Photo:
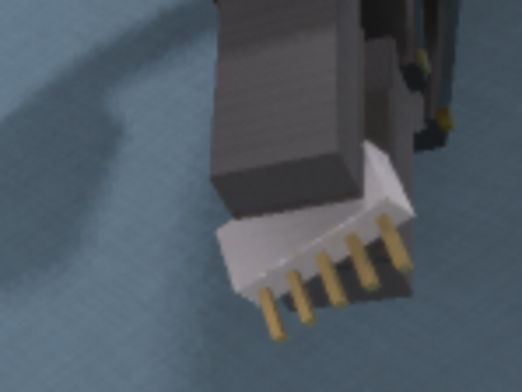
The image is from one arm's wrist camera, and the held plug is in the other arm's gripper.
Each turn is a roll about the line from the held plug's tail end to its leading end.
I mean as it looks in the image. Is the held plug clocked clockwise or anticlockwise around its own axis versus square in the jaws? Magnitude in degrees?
Anticlockwise, 20°
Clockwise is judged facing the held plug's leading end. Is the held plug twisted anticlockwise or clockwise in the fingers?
Anticlockwise
